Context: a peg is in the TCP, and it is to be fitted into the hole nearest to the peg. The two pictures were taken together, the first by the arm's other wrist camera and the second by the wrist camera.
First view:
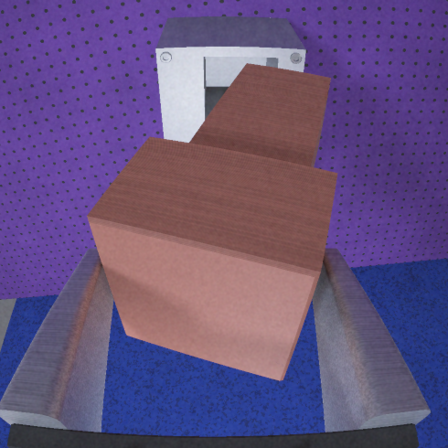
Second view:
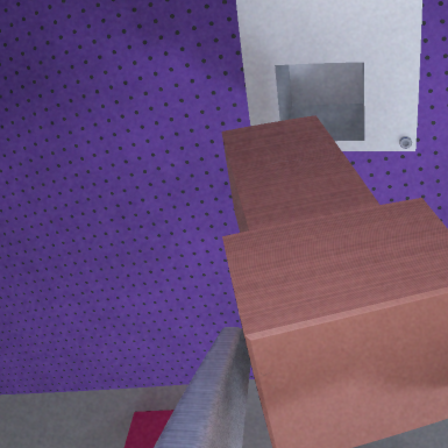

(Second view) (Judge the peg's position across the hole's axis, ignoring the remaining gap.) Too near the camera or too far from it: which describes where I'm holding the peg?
Too far from it.
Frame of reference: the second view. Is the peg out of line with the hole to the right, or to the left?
left
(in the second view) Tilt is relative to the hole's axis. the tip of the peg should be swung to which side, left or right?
right
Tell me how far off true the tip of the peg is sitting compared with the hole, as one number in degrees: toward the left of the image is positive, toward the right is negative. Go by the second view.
17.5°
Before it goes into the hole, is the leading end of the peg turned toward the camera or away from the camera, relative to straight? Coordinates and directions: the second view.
away
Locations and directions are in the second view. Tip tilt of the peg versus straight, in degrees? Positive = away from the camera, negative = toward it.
+5.2°
